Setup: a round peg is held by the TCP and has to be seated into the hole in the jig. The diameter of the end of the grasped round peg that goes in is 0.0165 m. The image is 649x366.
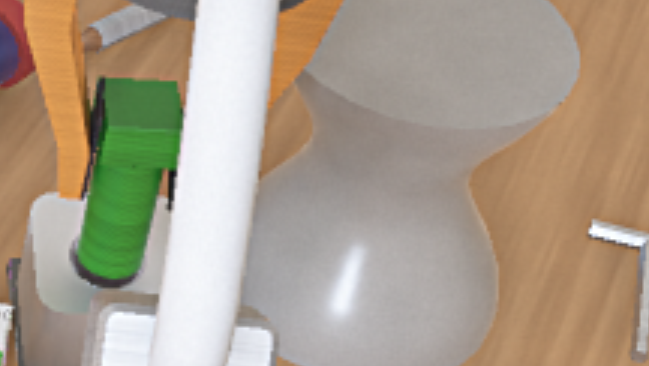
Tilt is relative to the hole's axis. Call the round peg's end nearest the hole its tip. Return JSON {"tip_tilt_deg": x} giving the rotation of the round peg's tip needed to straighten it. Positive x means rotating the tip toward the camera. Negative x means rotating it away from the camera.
{"tip_tilt_deg": -10}
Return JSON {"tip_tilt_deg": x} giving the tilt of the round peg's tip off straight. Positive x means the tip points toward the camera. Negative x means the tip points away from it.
{"tip_tilt_deg": 10}
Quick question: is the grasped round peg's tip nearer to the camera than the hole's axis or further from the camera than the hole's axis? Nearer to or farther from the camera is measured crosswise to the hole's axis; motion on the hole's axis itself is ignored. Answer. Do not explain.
Nearer
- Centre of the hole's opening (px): (107, 257)
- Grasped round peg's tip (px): (109, 259)
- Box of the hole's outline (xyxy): [73, 230, 141, 285]
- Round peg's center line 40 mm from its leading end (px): (136, 134)
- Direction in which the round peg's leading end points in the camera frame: [-0.16, 0.67, 0.72]
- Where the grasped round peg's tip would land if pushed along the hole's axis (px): (106, 272)
